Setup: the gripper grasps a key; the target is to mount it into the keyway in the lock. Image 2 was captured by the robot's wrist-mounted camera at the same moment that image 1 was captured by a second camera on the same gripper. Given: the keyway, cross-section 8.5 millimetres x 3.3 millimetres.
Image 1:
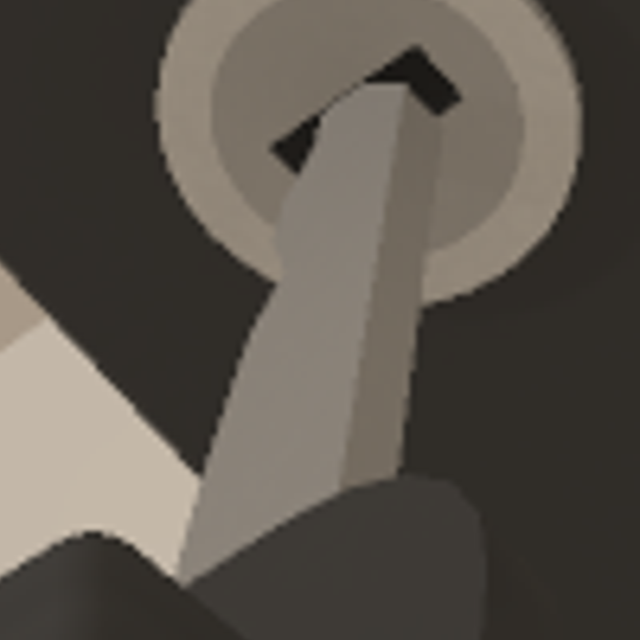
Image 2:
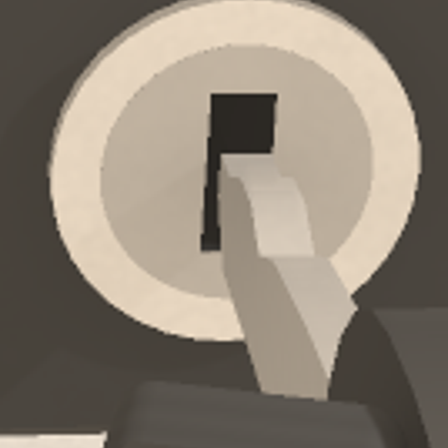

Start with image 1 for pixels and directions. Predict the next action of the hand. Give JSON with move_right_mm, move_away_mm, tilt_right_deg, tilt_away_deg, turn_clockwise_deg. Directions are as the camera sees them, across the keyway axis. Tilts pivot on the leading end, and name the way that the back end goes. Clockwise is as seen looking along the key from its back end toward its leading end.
{"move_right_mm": 0.2, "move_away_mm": 0.2, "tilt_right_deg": 0, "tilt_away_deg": 0, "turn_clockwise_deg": 0}

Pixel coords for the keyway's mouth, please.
(365, 122)

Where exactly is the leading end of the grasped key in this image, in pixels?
(361, 119)

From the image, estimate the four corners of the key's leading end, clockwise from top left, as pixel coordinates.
(322, 112), (362, 83), (400, 126), (359, 154)

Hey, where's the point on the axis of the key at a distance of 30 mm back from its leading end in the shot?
(277, 563)

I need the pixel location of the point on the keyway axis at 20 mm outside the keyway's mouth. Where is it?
(315, 392)

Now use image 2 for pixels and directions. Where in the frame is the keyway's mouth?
(238, 173)

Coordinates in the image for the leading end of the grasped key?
(244, 174)

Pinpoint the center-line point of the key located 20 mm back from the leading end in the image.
(312, 357)

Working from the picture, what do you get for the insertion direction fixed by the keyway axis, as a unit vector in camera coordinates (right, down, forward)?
[-0.23, -0.32, 0.92]

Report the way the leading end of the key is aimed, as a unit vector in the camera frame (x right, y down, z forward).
[-0.23, -0.32, 0.92]

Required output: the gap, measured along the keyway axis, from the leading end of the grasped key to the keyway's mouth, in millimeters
0.2 mm

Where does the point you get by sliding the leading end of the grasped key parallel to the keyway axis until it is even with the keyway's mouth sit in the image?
(244, 173)

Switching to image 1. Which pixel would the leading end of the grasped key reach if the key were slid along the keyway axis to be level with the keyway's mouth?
(361, 117)
